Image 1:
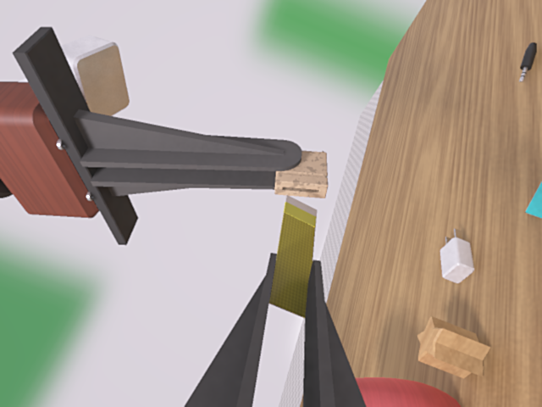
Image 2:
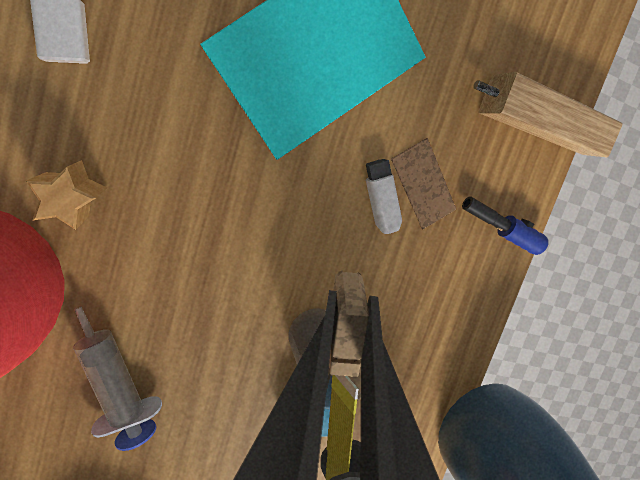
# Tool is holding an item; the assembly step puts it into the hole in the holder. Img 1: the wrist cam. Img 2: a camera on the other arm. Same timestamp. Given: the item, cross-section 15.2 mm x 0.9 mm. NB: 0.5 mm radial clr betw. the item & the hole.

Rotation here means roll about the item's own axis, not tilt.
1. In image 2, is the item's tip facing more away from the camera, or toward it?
toward

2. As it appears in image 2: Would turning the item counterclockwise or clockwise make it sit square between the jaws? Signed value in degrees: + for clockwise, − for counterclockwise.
+24

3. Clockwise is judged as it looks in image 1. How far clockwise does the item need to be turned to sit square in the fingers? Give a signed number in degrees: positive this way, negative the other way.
-24

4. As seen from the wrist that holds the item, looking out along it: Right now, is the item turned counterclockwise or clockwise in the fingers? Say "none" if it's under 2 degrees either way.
clockwise

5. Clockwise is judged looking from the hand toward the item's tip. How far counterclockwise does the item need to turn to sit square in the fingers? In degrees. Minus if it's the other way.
+24
